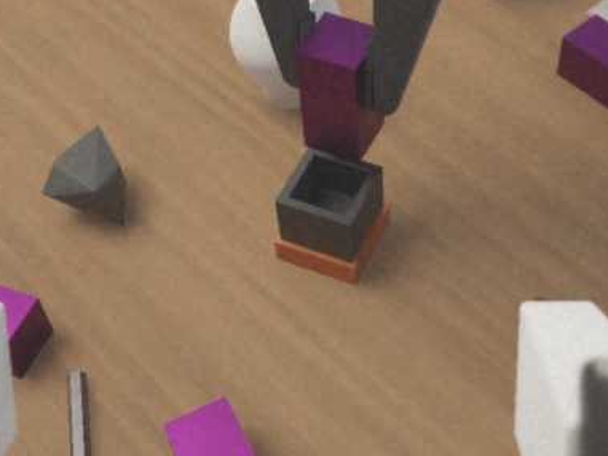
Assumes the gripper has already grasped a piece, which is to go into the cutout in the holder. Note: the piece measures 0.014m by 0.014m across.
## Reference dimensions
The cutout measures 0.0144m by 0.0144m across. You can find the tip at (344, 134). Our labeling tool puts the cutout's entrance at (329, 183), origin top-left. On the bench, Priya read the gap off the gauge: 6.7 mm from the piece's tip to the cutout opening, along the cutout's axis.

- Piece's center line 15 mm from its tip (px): (342, 89)
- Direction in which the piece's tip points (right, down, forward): [0.02, 0.63, 0.77]
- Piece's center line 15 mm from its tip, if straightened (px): (341, 89)
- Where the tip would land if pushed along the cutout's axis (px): (345, 153)

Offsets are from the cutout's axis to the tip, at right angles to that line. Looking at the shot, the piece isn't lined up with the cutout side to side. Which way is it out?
Right

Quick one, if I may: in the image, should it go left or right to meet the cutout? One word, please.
left

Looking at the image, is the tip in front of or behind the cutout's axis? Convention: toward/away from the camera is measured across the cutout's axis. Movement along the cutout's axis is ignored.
Behind

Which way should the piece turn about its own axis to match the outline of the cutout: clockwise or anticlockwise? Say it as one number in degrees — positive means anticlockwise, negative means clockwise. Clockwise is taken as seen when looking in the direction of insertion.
2
